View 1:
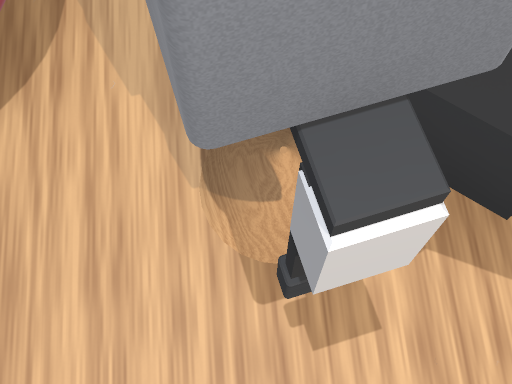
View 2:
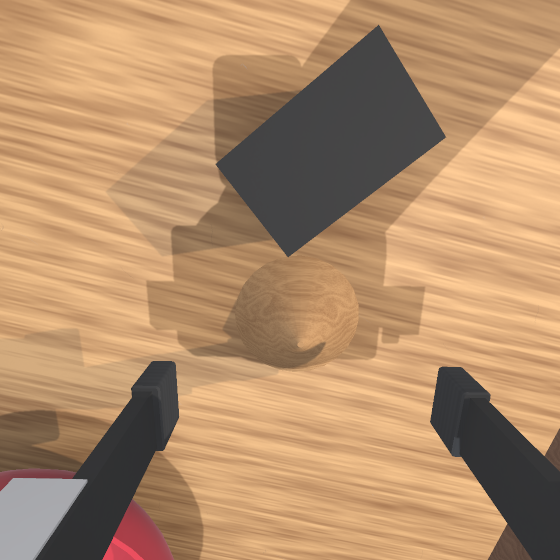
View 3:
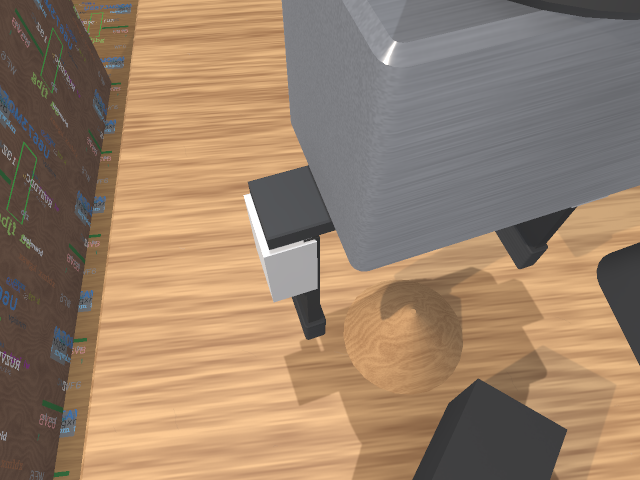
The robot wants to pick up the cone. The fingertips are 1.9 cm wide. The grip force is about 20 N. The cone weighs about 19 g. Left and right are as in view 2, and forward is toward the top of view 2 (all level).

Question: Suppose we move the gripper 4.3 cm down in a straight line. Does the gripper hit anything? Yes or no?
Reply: No
